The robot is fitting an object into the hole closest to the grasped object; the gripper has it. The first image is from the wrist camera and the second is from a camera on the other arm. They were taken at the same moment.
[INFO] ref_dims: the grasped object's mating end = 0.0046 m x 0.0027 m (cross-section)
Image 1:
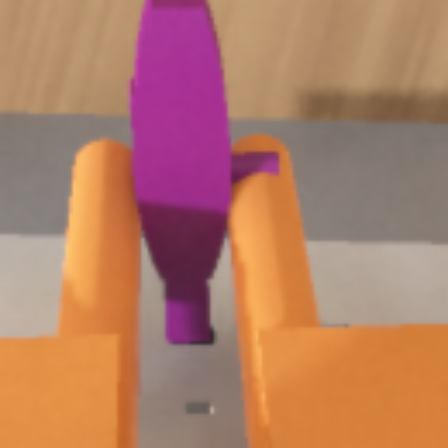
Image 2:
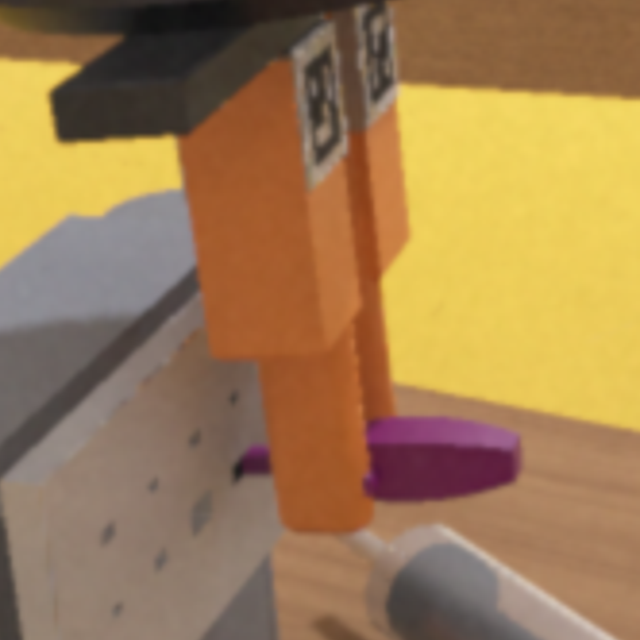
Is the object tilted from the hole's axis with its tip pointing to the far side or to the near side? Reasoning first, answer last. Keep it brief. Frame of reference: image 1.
Tip at [188, 333]
30 mm back along its center line: [178, 77]
If it were straight, that would be at [203, 65]
The difference has a component of 11.8 px to the near side
At about 4.42 px/mm, that's 11.8 / 4.42 = 2.7 mm
Its back end leans asin(2.7 / 30) = 5° that way, so its tip points to the far side
=> far side
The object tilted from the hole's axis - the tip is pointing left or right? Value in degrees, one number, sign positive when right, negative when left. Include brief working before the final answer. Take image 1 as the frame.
Tip at [188, 333]
30 mm back along its center line: [178, 77]
If it were straight, that would be at [203, 65]
The difference has a component of 24.0 px left
At about 10.15 px/mm, that's 24.0 / 10.15 = 2.4 mm
Its back end leans asin(2.4 / 30) = 5° that way, so its tip points right
=> 5
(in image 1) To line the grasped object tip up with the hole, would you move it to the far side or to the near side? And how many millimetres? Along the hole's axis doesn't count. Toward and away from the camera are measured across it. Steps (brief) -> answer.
Image 1: tip at [188, 333], hole at [190, 334]
Image 2: tip at [246, 460], hole at [239, 469]
Let g be the gap along the axis, d the offset away from image 1's camera, and s the offset to the right in image 1
s ≈ -0.2 mm
In image 1 it looks 0.1 mm out along the axis: 0.81 g + 0.59 d = 0.1
In image 2 it looks -1.3 mm across the axis (down is positive): 0.92 d + 0.38 s = -1.3
Solving: g = 1.1 mm, d = -1.3 mm
=> 1.3 mm to the far side
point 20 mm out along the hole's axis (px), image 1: [200, 160]
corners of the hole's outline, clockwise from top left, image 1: [165, 324], [213, 324], [216, 344], [167, 343]
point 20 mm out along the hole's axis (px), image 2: [373, 484]
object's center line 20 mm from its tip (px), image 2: [384, 459]
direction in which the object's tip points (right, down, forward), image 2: [-0.94, -0.03, 0.35]
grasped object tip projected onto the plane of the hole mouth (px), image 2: [240, 459]
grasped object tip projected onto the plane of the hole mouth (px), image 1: [187, 342]
